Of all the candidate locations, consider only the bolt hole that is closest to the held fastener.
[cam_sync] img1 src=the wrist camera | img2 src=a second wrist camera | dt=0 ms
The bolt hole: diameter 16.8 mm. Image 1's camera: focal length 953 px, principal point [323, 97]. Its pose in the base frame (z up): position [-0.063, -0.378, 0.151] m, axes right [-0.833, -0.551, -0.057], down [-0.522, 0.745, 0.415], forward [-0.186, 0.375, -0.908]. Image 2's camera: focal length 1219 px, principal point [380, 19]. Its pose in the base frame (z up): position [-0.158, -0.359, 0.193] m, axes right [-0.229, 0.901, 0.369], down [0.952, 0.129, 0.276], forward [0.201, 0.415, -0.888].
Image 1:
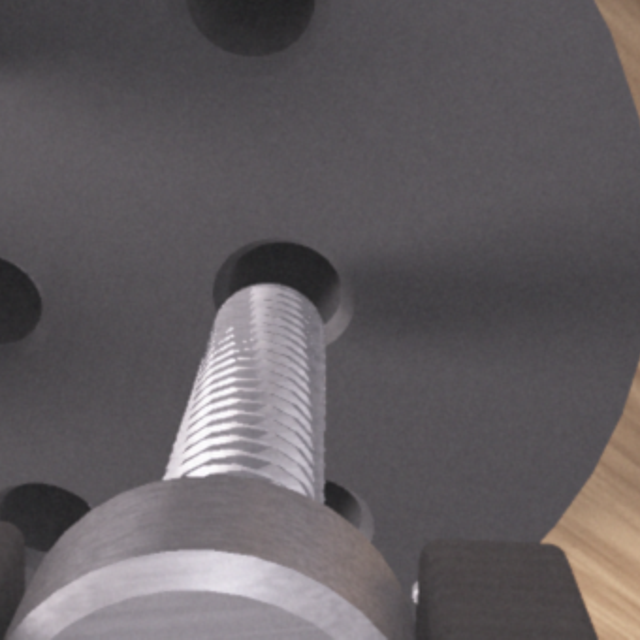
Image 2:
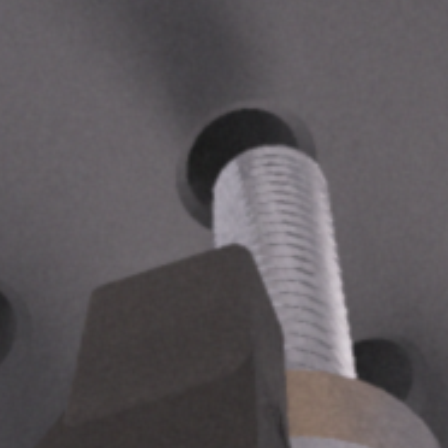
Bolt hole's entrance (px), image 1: [283, 298]
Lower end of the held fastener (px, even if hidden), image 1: [268, 335]
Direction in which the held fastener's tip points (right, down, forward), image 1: [0.01, -0.16, 0.99]
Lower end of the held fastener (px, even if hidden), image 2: [271, 194]
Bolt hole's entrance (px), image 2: [247, 168]
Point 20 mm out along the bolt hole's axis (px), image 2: [290, 228]
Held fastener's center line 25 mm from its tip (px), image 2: [275, 294]
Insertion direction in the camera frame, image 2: [-0.37, -0.28, 0.89]
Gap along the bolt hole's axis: 7.4 mm
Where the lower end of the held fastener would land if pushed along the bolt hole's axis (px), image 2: [256, 173]
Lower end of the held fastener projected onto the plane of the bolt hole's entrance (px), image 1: [274, 302]
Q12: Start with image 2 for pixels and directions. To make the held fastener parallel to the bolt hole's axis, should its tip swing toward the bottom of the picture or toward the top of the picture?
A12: Down
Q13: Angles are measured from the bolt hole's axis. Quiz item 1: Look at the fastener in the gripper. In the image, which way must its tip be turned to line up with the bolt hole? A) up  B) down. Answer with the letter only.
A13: B
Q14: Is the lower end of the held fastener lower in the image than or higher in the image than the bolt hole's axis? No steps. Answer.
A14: Lower
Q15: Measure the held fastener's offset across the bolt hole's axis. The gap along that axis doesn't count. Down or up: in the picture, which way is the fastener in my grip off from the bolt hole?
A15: down
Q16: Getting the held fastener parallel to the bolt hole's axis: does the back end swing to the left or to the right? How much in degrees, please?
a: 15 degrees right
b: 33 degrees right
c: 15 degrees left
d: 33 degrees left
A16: a
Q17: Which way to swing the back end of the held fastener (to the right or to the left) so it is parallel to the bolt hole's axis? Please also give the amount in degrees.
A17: Right, 15 degrees
